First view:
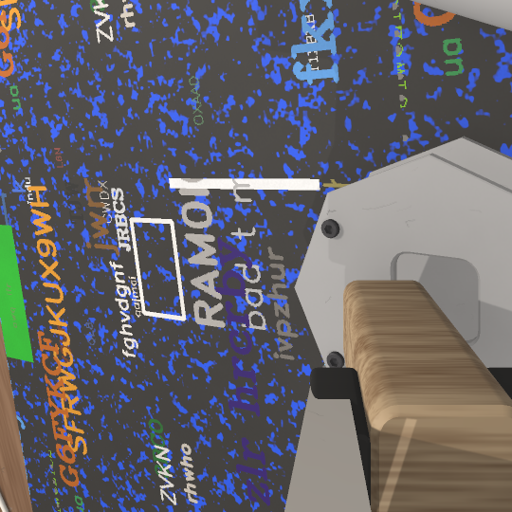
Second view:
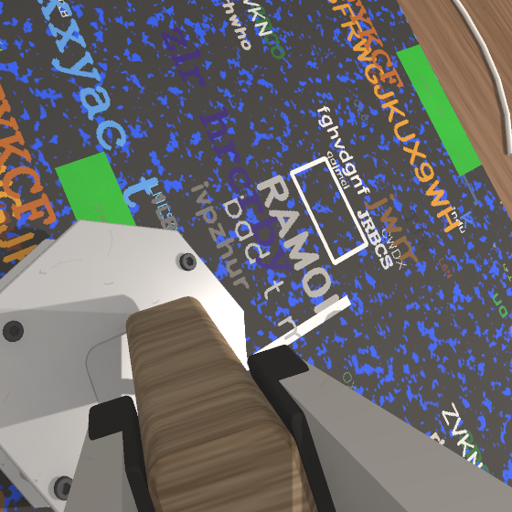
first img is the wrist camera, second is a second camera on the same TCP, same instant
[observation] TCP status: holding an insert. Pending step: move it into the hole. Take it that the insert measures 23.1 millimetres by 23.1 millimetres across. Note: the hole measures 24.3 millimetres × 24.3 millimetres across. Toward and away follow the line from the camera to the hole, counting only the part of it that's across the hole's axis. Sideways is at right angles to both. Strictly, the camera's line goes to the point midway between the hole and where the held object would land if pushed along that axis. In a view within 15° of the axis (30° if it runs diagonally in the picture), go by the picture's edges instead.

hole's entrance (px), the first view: x=433, y=299
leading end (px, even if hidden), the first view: x=384, y=320
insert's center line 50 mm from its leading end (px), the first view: x=411, y=387
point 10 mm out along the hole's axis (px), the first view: x=421, y=312
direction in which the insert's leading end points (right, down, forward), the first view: [0.00, 0.00, 1.00]
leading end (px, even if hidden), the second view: x=171, y=341
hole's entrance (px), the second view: x=133, y=378
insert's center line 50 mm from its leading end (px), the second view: x=198, y=411
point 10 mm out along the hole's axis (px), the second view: x=149, y=378
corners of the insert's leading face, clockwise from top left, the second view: x=126, y=318, x=194, y=296, x=216, y=364, x=148, y=386
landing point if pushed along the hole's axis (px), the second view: x=160, y=342
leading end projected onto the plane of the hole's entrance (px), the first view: x=392, y=311
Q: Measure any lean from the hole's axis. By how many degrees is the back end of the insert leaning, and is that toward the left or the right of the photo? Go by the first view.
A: 16°, toward the right.
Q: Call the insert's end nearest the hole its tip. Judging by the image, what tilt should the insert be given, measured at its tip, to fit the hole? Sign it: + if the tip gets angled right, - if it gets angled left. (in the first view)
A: 16°
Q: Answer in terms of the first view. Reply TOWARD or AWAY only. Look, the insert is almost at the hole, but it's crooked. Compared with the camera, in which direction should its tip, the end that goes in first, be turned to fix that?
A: TOWARD
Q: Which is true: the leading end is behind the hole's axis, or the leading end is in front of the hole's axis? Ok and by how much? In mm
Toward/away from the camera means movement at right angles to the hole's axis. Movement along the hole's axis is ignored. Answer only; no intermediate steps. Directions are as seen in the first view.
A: behind, 12.4 mm
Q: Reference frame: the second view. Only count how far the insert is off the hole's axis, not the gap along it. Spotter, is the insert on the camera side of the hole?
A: No
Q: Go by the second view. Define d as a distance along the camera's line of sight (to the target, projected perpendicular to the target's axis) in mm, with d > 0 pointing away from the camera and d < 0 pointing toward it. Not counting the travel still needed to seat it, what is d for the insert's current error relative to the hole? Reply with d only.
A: 9.8
